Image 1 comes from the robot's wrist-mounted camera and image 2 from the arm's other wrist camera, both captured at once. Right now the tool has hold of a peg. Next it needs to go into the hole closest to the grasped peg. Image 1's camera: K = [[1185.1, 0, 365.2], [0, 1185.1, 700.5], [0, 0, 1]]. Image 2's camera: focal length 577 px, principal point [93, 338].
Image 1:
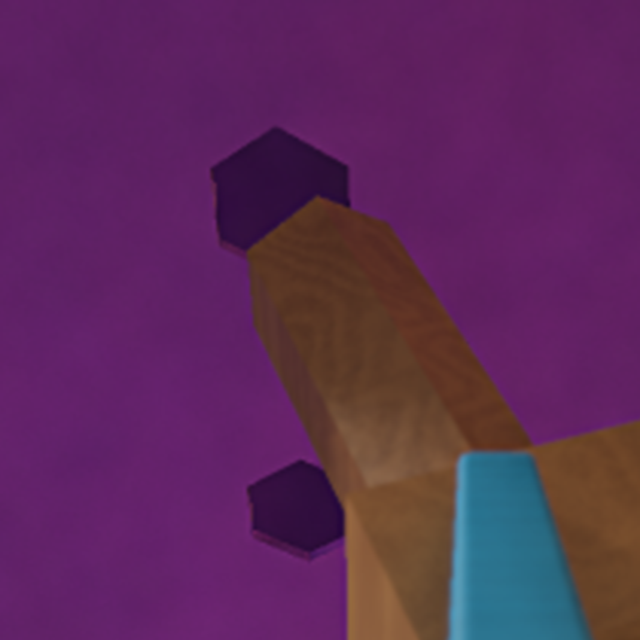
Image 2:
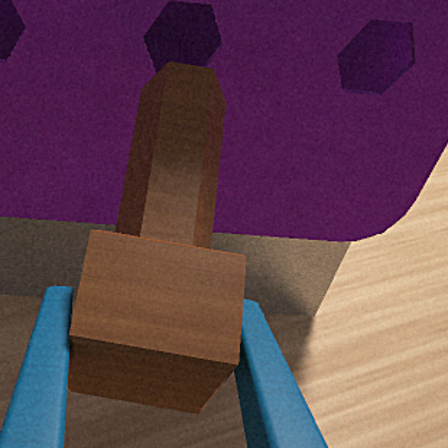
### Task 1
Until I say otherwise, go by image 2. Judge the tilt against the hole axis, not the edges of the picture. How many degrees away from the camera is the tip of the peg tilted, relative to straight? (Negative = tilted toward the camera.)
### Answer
-16°
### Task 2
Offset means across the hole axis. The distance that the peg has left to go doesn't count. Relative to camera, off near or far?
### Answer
Far
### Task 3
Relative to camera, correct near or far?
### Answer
Near
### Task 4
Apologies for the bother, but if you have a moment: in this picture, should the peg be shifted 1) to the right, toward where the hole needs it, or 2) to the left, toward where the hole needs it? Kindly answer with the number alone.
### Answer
1
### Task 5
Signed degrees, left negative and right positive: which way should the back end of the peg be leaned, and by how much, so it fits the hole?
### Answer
+15°
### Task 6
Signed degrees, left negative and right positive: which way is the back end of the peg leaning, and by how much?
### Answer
-15°
